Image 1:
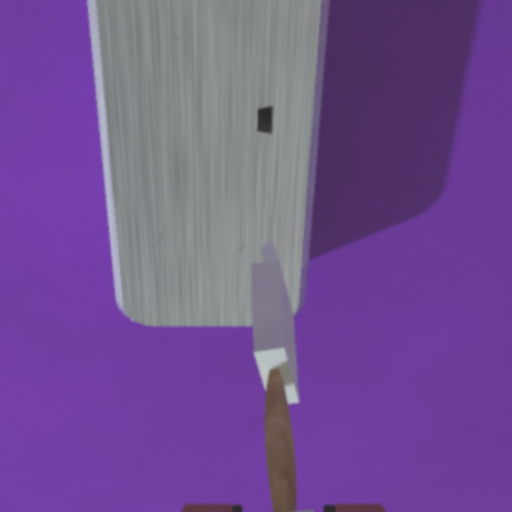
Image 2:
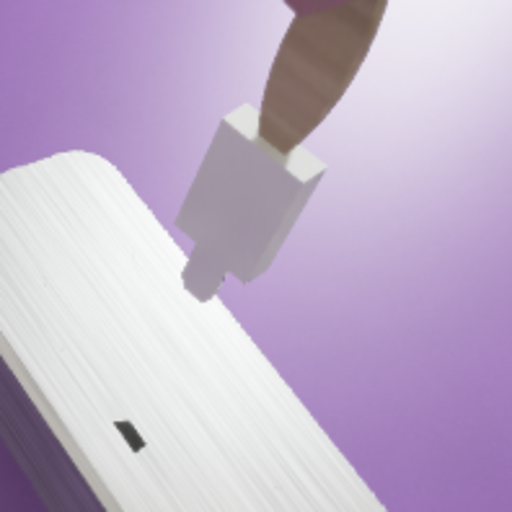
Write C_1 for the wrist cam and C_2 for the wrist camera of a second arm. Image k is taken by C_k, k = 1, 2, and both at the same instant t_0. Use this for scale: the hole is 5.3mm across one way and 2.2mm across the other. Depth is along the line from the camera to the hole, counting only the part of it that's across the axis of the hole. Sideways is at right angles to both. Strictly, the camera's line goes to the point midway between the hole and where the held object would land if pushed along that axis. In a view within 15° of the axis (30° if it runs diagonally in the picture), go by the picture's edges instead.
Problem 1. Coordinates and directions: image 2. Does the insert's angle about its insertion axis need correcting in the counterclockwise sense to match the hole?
No.
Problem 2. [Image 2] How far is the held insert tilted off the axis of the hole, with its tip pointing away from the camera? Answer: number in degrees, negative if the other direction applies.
0
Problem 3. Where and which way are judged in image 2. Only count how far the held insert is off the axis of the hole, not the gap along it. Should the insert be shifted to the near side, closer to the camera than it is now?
Yes
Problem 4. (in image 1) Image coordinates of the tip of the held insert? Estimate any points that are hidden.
(270, 248)
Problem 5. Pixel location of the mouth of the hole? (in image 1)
(265, 120)
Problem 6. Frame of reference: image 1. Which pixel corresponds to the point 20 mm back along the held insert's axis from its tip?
(276, 367)
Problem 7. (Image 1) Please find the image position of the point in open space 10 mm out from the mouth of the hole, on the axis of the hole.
(267, 163)
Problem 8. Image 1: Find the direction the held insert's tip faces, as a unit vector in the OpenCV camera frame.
[0.00, -0.69, 0.72]
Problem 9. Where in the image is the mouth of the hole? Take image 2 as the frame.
(131, 435)
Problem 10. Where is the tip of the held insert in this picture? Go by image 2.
(195, 294)
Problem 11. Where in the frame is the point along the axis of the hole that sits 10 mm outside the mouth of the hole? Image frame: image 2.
(156, 388)
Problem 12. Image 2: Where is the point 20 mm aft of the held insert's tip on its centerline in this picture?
(268, 154)
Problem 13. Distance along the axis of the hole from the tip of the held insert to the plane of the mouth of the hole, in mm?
26 mm
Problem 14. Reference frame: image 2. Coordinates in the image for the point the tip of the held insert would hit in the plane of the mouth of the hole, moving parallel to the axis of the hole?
(125, 427)
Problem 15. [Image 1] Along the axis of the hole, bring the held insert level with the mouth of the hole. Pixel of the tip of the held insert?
(264, 126)
